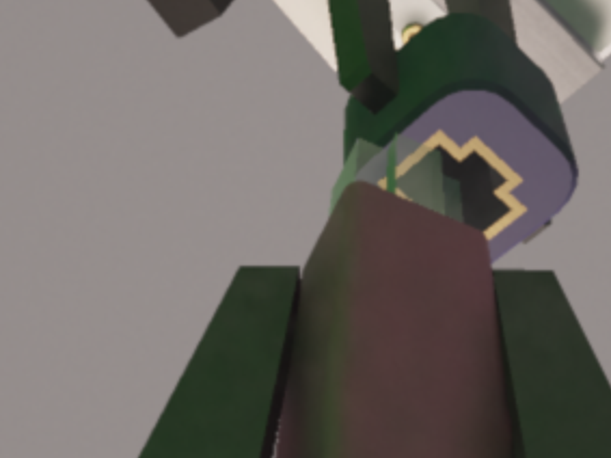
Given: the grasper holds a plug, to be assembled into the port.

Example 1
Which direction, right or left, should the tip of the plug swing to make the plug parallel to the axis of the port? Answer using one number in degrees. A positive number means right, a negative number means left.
-2

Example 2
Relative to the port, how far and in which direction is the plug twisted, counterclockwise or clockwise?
It's twisted 20° counterclockwise.

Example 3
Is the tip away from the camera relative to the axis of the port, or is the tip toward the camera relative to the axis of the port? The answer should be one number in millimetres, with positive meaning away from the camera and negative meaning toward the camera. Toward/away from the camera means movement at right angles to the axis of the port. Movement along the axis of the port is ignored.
-7.2

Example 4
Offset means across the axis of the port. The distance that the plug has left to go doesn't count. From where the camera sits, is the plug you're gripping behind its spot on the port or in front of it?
In front

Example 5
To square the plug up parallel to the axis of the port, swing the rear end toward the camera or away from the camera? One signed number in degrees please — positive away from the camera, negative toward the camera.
5

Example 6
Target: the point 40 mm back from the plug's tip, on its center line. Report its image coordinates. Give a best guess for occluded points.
(391,421)

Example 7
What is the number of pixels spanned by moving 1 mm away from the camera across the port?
7.5

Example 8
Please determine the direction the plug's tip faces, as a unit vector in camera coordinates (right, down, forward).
[0.05, -0.50, 0.86]

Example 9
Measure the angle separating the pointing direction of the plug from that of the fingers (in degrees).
8°

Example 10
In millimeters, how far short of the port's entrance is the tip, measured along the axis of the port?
8.0 mm

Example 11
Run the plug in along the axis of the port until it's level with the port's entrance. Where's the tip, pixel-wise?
(393,146)

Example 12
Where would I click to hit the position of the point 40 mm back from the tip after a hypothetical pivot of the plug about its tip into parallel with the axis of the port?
(410,455)
